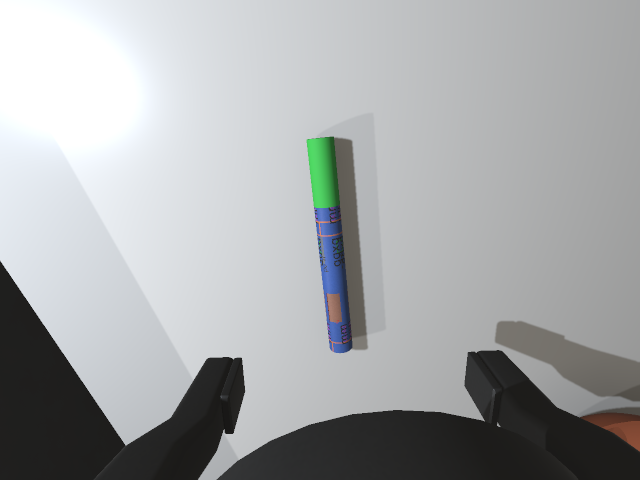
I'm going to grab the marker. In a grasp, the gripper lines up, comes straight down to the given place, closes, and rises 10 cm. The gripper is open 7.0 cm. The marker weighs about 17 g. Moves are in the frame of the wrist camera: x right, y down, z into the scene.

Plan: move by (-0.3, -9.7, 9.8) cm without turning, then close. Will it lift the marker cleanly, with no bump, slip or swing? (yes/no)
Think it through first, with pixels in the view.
Open fingertips: (274, 146) and (393, 143)
Their height above the table: 0.8 cm
Way in: clear.
The fingers overlap it by 0.9 cm from their tips.
Width at the pads: 1.6 cm
Once gripped, the pads press on it head-on.
Weight: about 17 g
Center of mass: (331, 250), 6.6 cm horizontally from the middle of where it's gripped
The pads can hold that.
Answer: yes

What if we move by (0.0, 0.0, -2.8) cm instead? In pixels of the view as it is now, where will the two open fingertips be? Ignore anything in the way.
(218, 418) and (513, 411)

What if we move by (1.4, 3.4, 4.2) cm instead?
(296, 416) and (457, 412)

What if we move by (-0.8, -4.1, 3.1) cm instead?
(239, 244) and (413, 239)
